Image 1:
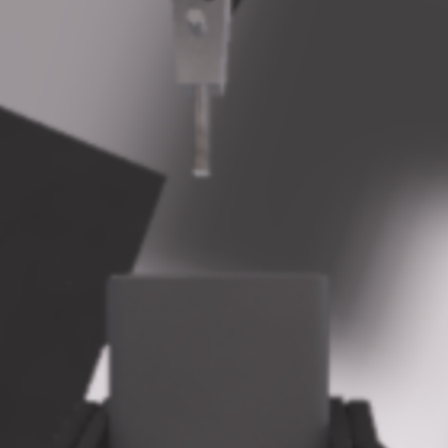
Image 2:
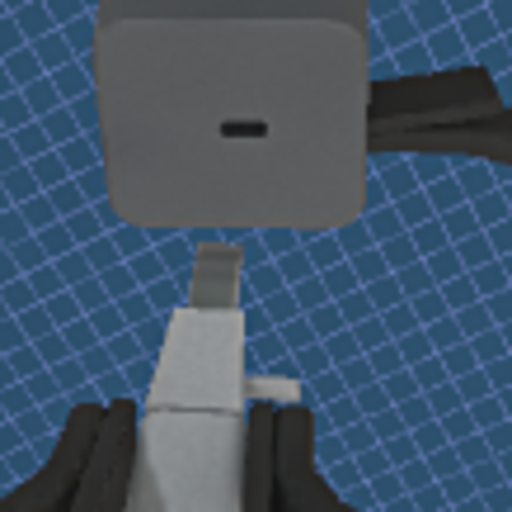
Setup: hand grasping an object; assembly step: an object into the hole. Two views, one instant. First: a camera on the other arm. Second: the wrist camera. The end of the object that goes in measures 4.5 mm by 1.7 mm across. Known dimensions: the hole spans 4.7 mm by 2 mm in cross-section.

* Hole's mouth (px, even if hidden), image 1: [225, 281]
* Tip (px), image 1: [201, 173]
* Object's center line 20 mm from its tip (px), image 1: [201, 13]
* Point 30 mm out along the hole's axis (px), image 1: [224, 35]
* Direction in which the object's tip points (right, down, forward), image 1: [0.00, 1.00, -0.06]
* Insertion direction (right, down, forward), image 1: [0.00, 1.00, -0.02]
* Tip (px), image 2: [220, 249]
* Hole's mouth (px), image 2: [243, 129]
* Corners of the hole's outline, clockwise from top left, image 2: [218, 121], [268, 121], [268, 137], [219, 137]
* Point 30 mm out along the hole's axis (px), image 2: [227, 358]
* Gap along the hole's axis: 13.4 mm
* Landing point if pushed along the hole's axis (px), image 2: [228, 153]
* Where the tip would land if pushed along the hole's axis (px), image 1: [201, 282]

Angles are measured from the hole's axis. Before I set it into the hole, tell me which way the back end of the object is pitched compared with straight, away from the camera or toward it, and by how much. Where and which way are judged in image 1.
Away from the camera by 2°

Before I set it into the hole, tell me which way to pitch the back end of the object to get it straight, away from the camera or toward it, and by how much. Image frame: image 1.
Toward the camera by 2°

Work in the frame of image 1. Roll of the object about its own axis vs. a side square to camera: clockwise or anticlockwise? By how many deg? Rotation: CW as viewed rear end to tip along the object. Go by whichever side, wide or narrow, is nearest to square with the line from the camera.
Unclear from this view: somewhere between 15 deg clockwise and 26 deg anticlockwise. A closer look or another angle would help.

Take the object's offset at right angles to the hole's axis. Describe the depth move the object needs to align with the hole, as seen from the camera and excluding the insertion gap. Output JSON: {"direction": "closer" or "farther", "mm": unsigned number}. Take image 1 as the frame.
{"direction": "closer", "mm": 1.8}

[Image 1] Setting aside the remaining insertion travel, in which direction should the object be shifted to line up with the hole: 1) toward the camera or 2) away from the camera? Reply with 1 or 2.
1

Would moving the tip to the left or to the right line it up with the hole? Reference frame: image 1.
Right

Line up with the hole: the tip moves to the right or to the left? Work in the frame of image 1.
Right

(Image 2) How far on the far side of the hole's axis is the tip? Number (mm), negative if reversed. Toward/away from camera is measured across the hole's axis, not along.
3.2

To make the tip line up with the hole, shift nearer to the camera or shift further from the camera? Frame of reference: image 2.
Nearer
